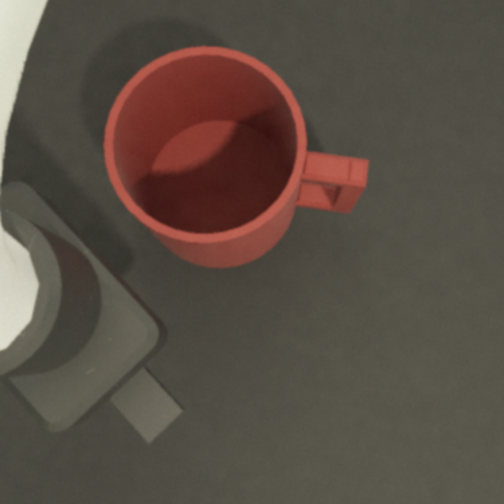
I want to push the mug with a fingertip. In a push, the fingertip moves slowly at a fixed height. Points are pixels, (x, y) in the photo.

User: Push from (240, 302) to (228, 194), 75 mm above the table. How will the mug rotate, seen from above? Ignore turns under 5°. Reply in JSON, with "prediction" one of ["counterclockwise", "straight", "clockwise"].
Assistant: {"prediction": "straight"}
